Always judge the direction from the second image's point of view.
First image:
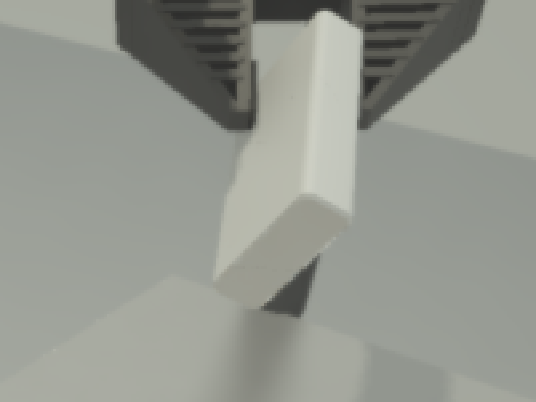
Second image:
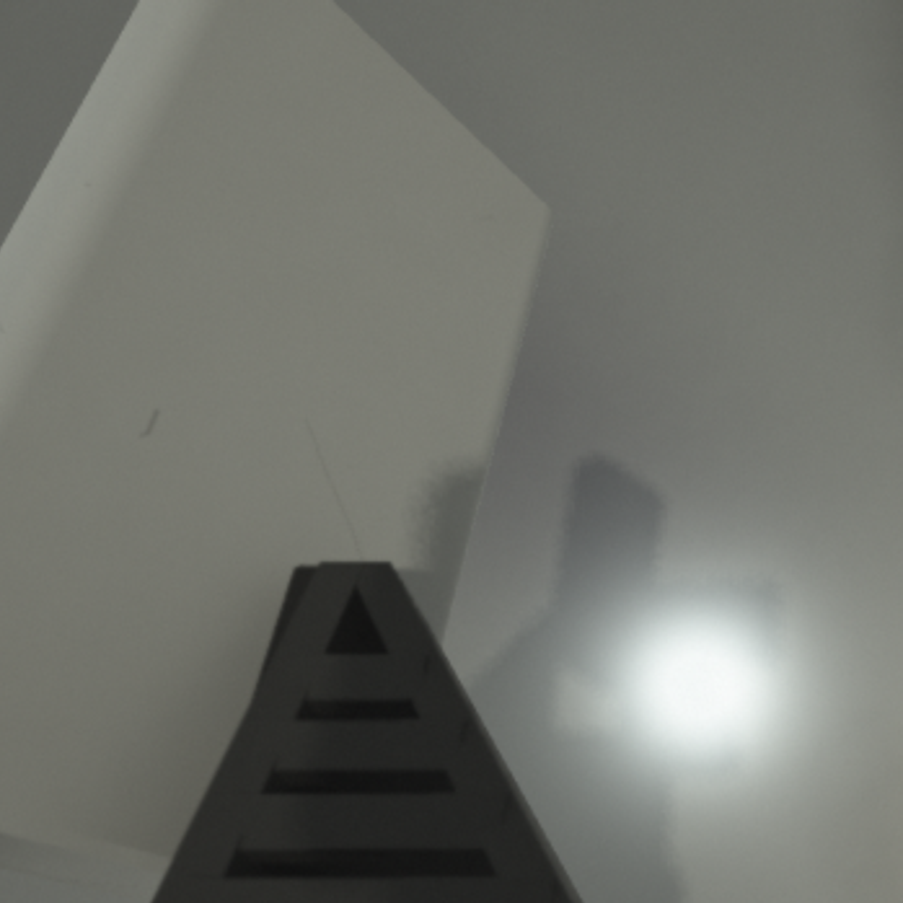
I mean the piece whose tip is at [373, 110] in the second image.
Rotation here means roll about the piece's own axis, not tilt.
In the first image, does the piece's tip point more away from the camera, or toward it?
Toward

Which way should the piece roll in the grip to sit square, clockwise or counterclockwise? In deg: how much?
31 degrees clockwise
